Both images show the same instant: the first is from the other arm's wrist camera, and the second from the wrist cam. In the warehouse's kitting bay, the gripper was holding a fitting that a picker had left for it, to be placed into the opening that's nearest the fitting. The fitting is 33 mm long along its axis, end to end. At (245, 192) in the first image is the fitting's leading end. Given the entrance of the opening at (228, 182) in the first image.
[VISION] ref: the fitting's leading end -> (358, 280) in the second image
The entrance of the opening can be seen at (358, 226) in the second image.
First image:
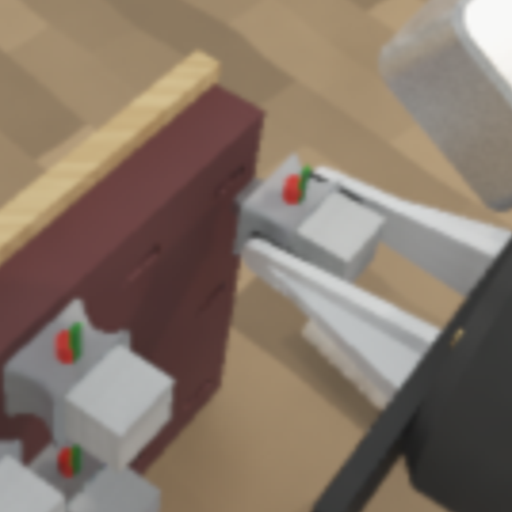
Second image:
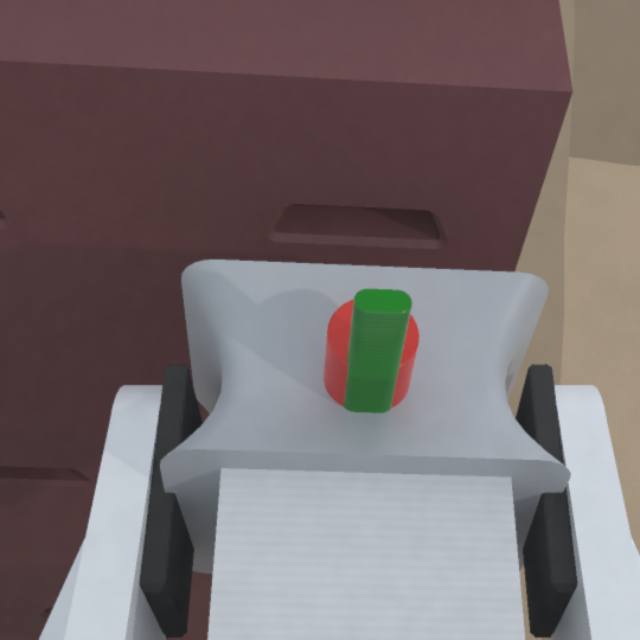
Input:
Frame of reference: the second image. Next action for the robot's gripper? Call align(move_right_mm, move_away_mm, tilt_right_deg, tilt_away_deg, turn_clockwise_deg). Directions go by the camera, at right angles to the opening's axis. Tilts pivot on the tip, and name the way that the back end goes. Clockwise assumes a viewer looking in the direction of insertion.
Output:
align(0.0, 0.0, 0, 0, 0)
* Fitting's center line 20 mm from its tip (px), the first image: (314, 232)
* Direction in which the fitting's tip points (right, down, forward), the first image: [-0.81, -0.49, 0.32]
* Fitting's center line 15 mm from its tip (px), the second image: (358, 465)
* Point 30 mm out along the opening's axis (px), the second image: (357, 614)
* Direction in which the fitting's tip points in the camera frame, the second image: [0.00, -0.83, 0.55]
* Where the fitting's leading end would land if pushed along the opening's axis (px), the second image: (358, 226)
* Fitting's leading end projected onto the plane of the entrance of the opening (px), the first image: (228, 182)
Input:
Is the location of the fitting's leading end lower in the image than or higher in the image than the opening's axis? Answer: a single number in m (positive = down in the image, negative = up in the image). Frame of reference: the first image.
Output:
0.0000
